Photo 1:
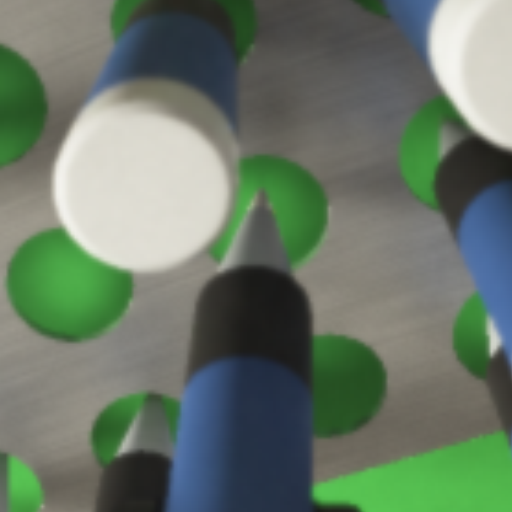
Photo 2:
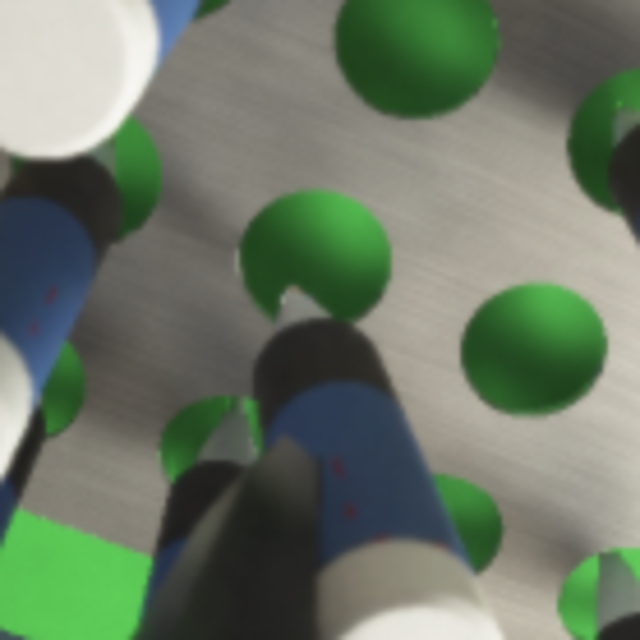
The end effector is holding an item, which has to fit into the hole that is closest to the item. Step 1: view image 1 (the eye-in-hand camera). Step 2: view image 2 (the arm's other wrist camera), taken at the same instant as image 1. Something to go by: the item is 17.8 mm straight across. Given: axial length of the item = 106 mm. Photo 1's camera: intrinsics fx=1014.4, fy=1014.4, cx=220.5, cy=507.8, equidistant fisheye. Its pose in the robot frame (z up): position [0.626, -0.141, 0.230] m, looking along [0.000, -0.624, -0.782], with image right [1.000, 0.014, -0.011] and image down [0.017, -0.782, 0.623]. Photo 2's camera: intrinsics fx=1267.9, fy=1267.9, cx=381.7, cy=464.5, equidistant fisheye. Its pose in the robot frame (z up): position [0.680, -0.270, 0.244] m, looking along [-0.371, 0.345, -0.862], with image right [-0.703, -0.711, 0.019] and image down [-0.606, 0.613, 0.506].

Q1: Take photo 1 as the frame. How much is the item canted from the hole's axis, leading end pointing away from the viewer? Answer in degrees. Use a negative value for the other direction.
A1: -8

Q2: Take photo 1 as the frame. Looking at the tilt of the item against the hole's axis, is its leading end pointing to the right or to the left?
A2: right

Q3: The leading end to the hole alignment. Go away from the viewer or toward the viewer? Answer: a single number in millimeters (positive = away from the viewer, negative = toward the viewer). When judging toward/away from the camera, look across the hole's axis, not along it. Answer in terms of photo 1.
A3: 6

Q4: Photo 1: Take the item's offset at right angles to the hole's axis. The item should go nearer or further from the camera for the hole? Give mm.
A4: Further, 6 mm.
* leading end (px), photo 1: (261, 192)
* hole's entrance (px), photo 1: (262, 218)
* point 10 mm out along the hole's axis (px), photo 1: (263, 239)
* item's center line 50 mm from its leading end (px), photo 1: (250, 364)
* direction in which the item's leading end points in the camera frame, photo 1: [0.06, -0.73, 0.68]
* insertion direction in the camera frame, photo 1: [0.01, -0.62, 0.78]
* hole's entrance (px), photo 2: (314, 263)
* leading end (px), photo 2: (292, 291)
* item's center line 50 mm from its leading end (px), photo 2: (329, 418)
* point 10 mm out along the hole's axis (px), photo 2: (312, 287)
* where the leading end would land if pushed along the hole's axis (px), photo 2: (292, 287)
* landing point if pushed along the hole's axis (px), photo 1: (261, 190)
